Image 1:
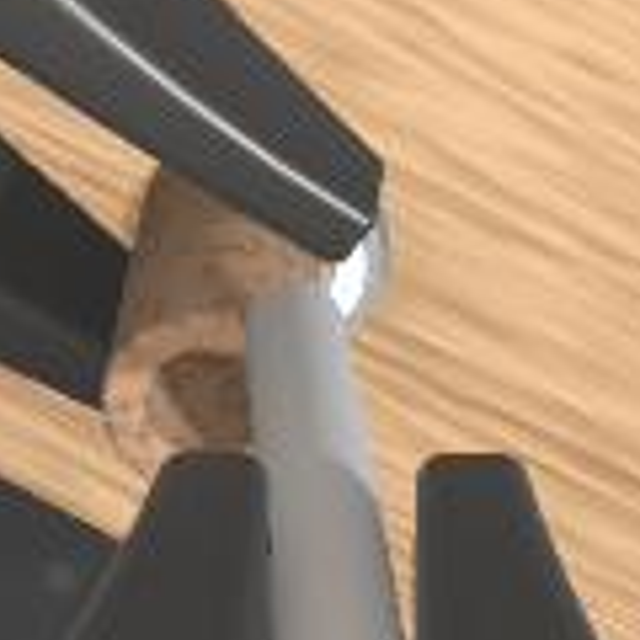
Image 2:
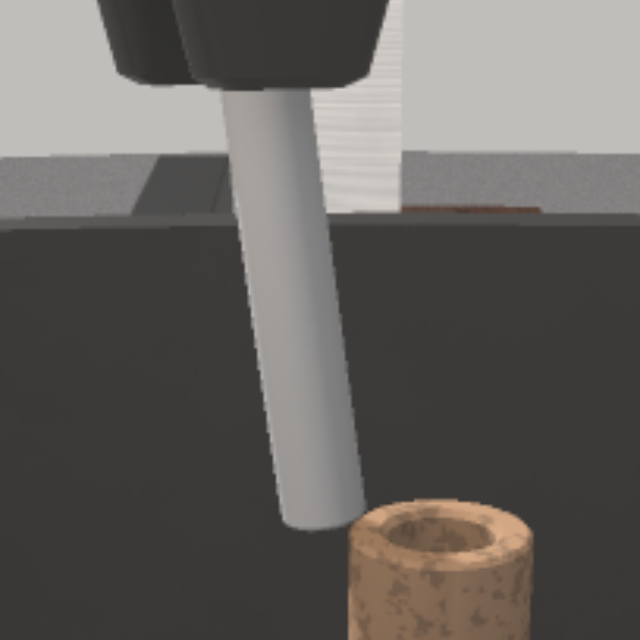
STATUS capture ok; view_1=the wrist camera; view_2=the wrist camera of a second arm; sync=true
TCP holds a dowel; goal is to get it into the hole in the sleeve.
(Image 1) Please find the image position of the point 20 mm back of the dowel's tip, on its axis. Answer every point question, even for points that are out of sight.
(312, 460)
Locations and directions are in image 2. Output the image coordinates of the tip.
(324, 517)
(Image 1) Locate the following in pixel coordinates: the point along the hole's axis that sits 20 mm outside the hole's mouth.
(183, 583)
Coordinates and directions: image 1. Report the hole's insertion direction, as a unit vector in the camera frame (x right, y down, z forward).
[0.04, -0.36, 0.93]
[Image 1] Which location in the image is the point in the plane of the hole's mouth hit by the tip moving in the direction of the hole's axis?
(293, 320)
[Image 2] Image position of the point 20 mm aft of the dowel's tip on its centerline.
(288, 263)
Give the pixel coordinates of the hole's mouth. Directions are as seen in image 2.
(441, 529)
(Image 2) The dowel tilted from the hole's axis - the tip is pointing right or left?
Right
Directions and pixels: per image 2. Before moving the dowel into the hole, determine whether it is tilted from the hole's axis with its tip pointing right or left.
Right
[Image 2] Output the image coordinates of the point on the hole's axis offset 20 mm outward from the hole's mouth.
(448, 273)
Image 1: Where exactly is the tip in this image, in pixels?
(293, 325)
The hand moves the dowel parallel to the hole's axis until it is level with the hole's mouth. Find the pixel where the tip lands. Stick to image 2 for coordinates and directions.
(324, 524)
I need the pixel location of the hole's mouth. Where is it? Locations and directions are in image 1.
(206, 411)
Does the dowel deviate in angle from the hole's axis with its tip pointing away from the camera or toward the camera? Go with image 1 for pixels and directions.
Away
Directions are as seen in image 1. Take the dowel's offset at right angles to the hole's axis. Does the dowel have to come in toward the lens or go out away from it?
out
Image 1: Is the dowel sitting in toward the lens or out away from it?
in
